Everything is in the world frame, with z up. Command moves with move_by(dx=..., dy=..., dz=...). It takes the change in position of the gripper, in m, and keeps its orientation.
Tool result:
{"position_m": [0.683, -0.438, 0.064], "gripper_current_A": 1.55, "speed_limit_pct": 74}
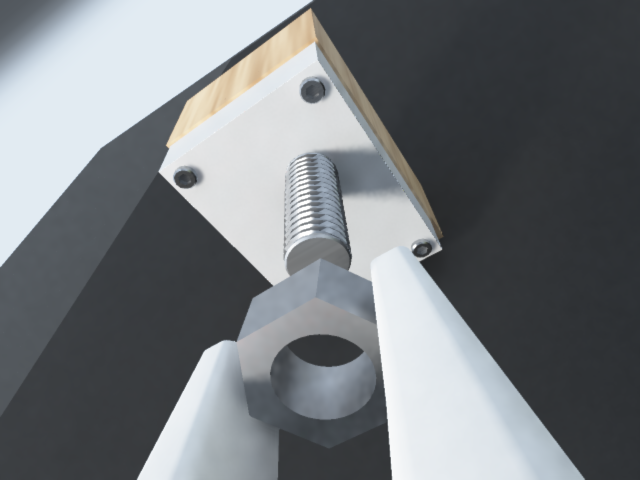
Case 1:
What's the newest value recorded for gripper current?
1.55 A

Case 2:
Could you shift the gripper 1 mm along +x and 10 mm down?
move_by(dx=0.001, dy=0.000, dz=-0.010)
